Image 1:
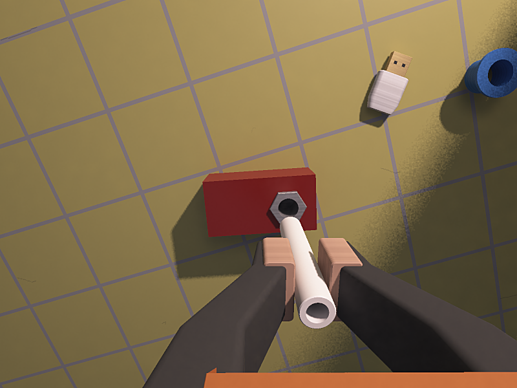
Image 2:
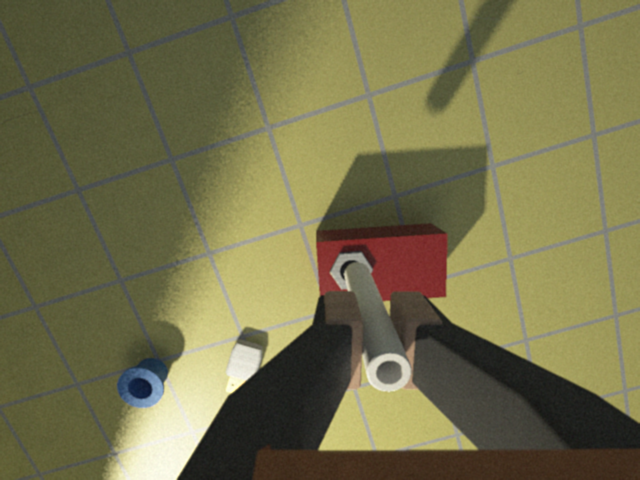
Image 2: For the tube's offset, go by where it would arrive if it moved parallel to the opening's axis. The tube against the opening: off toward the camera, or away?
toward the camera
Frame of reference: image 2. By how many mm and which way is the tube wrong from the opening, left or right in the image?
2.1 mm right
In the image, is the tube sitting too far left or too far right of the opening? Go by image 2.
Right
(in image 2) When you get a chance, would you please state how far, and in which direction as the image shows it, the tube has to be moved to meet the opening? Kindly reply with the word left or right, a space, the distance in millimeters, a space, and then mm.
left 2.1 mm
